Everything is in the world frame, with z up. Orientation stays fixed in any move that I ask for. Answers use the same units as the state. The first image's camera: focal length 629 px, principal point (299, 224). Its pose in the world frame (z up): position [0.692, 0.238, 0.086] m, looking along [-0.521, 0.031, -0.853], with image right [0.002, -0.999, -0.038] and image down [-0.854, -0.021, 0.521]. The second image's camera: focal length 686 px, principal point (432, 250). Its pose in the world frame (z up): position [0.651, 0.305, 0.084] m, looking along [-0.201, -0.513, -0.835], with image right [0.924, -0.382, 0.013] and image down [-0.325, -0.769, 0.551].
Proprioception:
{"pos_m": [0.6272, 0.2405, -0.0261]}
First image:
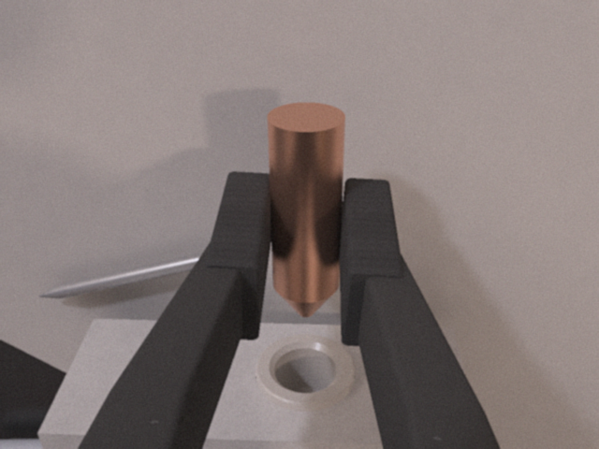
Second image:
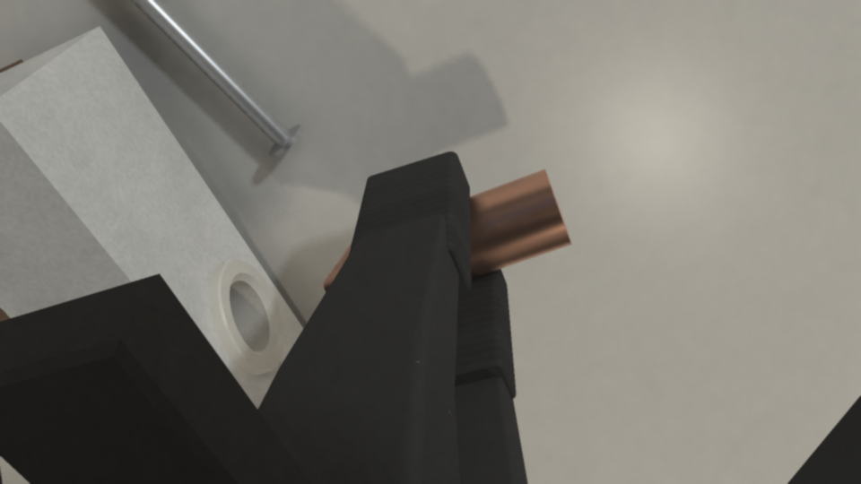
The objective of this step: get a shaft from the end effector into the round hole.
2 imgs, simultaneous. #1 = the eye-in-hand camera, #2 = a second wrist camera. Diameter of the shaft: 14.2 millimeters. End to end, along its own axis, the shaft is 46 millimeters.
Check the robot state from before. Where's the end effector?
[0.6272, 0.2405, -0.0261]

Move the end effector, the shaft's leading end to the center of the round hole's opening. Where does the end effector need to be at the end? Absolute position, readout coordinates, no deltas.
[0.6114, 0.2405, -0.0261]
